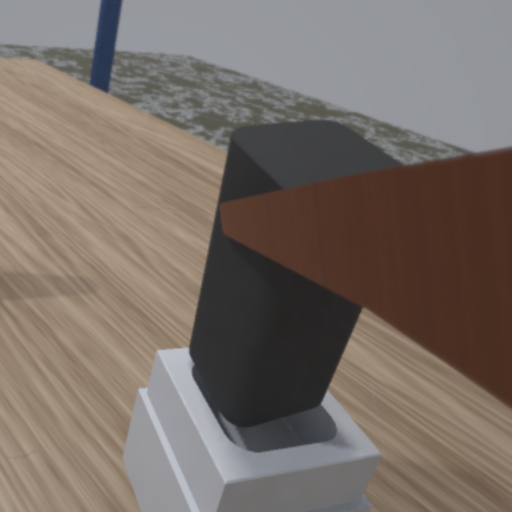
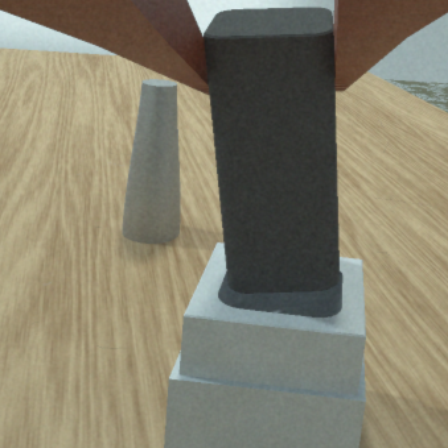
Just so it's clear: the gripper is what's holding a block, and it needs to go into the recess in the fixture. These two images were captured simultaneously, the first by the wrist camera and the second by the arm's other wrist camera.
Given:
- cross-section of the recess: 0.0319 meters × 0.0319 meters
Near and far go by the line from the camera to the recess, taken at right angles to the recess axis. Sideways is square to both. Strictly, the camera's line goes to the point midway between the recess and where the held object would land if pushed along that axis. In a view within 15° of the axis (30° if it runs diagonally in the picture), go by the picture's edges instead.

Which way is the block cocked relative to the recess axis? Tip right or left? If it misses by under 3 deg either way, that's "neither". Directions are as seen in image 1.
neither

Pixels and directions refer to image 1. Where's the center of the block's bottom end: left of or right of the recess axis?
Left

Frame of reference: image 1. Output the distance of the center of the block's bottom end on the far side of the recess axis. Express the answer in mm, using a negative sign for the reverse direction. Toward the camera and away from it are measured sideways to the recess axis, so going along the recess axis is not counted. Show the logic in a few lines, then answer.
Image 1: tip at (253, 372), recess at (261, 397)
Image 2: tip at (285, 262), recess at (283, 283)
Let g be the gap along the axis, d the offset away from image 1's camera, and s the offset to the right in image 1
s ≈ -4.0 mm
In image 1 it looks 5.3 mm out along the axis: 0.78 g + 0.63 d + 0.01 s = 5.3
In image 2 it looks -0.1 mm across the axis (right is positive): 0.7 d + 0.72 s = -0.1
Solving: g = 3.6 mm, d = 4.0 mm
Final answer: +4.0

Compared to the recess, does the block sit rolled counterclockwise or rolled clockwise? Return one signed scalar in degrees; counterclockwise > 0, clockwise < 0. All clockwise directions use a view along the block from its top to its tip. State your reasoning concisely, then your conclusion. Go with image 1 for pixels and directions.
Across its tip, its midline runs from (206, 384) to (297, 360)
Matched to the recess, that would run from (205, 382) to (299, 362)
So it's rolled about 3° counterclockwise
Final answer: +3

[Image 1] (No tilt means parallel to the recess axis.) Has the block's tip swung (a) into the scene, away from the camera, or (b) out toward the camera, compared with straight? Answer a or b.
a

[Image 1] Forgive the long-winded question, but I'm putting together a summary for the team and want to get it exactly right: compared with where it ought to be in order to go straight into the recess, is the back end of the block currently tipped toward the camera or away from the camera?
Toward
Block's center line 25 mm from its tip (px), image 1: (274, 305)
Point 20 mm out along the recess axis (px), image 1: (282, 337)
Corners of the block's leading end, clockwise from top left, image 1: (184, 344), (271, 324), (328, 402), (231, 431)
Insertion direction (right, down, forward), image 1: [-0.17, 0.90, 0.40]
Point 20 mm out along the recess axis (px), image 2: (291, 214)
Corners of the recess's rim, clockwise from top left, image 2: (233, 252), (342, 265), (341, 320), (213, 305)
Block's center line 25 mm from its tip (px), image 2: (280, 180)
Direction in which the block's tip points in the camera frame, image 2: [0.02, 0.92, 0.38]
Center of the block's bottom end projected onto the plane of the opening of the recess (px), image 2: (284, 274)
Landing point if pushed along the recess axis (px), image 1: (250, 382)
